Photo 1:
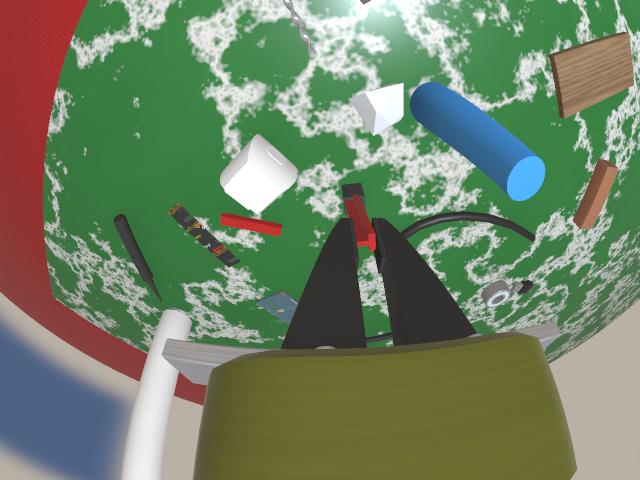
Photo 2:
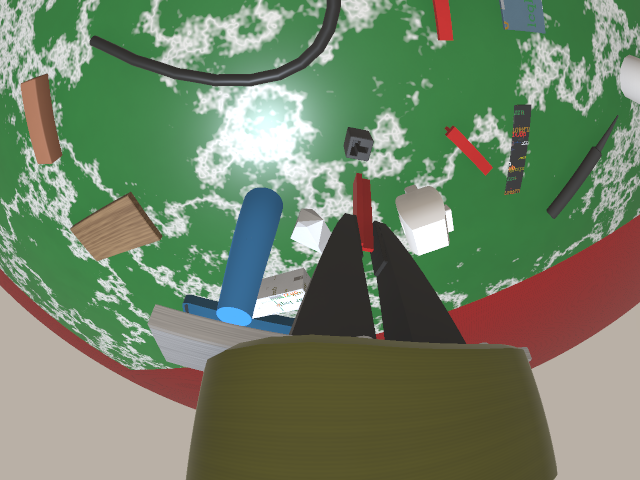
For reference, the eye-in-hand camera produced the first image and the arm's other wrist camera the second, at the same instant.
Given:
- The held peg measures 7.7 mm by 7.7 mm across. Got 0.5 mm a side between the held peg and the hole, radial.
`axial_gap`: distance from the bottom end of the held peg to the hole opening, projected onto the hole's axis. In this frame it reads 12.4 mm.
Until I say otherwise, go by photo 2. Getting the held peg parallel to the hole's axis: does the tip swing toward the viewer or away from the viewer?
away

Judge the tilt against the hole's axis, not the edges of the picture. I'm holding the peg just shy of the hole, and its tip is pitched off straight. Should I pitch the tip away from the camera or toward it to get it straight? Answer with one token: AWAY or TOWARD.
AWAY

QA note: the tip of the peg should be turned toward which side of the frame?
Left

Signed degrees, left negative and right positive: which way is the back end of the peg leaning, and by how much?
-8°

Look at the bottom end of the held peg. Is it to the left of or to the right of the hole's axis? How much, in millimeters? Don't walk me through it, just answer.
3.6 mm left

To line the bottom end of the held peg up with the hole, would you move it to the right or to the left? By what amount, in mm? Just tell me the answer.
3.6 mm right

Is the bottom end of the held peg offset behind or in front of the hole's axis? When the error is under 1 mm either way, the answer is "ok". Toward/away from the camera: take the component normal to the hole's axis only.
behind
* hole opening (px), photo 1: (354,206)
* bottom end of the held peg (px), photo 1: (351,201)
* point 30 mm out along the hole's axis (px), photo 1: (360,239)
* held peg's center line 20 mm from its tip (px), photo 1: (357,217)
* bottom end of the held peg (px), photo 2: (362,179)
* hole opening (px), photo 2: (359,149)
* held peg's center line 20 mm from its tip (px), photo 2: (363,207)
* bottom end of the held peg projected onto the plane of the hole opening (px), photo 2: (359,169)
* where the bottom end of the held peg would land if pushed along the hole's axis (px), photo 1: (349,189)

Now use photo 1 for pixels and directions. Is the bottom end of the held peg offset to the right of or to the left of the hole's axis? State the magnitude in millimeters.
1.5 mm left
